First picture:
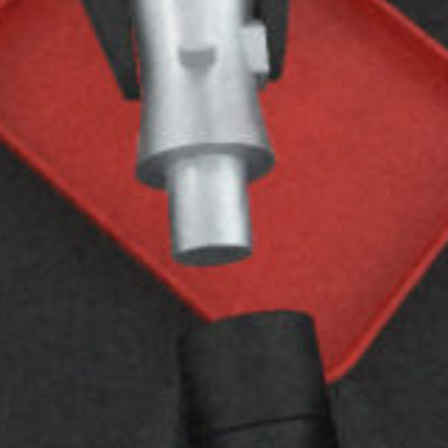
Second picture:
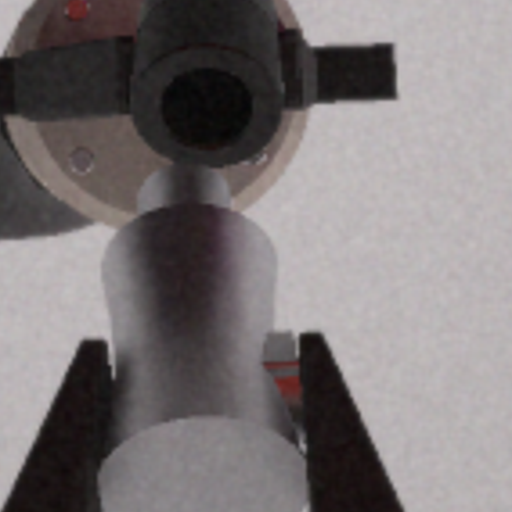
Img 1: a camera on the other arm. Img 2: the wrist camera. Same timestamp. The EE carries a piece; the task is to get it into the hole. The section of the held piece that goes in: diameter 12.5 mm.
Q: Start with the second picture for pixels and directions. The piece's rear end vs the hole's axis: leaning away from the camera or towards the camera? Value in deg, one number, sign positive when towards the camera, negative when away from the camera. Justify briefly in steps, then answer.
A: Leading end at [184, 196]
30 mm back along its center line: [195, 372]
If it were straight, that would be at [177, 368]
The difference has a component of 3.8 px away from the camera
At about 6.31 px/mm, that's 3.8 / 6.31 = 0.6 mm
Its rear end leans asin(0.6 / 30) = 1° that way, so its leading end points towards the camera
Final answer: -1
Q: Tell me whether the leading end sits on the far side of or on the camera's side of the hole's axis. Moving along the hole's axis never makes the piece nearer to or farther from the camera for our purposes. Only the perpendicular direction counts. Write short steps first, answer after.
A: The second picture: leading end at [184, 196], hole at [206, 109]
The first picture: leading end at [213, 256], hole at [244, 329]
Let g be the gap along the axis, d the offset away from the second picture's camera, and s the offset to the right in the second picture
s ≈ -2.6 mm
In the second picture it looks 11.7 mm out along the axis: 0.58 g + 0.81 d + 0.01 s = 11.7
In the first picture it looks 11.3 mm out along the axis: 0.98 g + 0.21 d = 11.3
Solving: g = 10.0 mm, d = 7.3 mm
Final answer: Far side
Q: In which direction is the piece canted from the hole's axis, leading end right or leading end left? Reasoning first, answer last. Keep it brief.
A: Leading end at [184, 196]
30 mm back along its center line: [195, 372]
If it were straight, that would be at [177, 368]
The difference has a component of 18.2 px right
At about 8.87 px/mm, that's 18.2 / 8.87 = 2.1 mm
Its rear end leans asin(2.1 / 30) = 4° that way, so its leading end points left
Final answer: Left
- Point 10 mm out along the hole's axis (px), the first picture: [233, 266]
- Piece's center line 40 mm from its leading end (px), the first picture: [192, 23]
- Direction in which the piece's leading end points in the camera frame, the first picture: [0.10, 0.90, -0.42]
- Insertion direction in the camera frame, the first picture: [0.17, 0.88, -0.44]
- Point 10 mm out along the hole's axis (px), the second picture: [205, 154]
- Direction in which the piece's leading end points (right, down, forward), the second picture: [-0.02, -0.50, 0.87]
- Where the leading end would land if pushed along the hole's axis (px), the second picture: [186, 150]
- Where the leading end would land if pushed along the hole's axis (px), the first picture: [223, 322]
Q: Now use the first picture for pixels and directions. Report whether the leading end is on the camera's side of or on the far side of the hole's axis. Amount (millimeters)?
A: Camera's side, 7.2 mm
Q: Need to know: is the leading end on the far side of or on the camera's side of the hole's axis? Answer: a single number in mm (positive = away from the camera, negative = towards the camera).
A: -7.2
